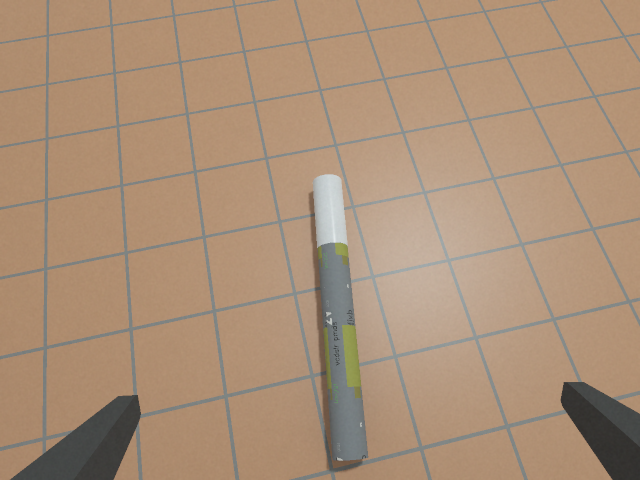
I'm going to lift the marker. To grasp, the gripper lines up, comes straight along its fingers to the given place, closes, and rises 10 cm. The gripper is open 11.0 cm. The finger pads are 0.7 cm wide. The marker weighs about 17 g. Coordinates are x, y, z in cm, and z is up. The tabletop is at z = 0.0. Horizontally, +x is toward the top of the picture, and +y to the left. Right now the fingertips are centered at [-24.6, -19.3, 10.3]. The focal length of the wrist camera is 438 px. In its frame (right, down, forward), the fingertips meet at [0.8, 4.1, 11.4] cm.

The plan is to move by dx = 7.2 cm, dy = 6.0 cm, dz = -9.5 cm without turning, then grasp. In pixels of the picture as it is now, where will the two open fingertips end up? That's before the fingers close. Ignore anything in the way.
[113, 261] and [325, 256]

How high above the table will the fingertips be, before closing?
0.9 cm

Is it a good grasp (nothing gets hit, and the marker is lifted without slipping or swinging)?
No

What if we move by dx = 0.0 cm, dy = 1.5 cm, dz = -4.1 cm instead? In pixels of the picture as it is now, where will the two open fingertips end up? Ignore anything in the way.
[141, 407] and [458, 397]

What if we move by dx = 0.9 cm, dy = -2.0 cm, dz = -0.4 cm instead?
[221, 371] and [619, 359]
